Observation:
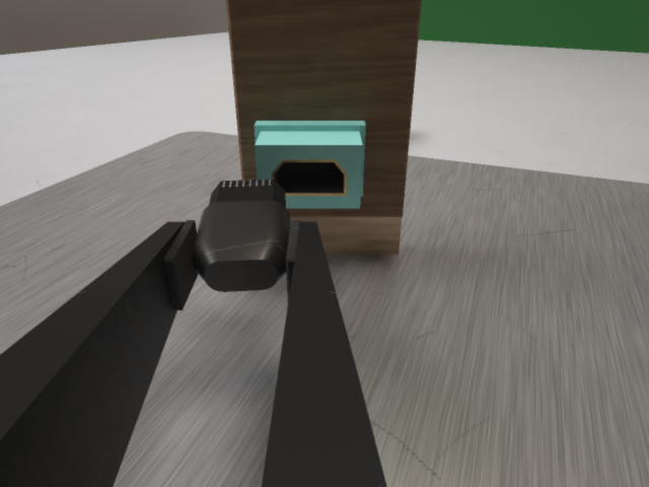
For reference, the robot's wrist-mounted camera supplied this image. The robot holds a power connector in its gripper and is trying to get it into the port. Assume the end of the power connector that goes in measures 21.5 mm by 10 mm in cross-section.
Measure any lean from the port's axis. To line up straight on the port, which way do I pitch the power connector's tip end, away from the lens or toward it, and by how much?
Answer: Away from the lens, 7°
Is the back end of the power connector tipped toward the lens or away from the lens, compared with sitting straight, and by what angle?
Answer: Away from the lens, 7°
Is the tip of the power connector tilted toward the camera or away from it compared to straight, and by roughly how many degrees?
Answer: Toward the camera, 7°
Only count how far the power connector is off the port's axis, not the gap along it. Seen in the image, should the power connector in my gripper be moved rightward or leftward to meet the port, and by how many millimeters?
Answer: Rightward, 16.6 mm
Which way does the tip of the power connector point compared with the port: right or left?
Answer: Left
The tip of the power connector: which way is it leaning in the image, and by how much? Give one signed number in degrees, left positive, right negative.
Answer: 7°
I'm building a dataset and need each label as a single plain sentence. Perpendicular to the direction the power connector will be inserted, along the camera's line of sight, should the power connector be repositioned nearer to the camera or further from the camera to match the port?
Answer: It should be repositioned nearer to the camera.
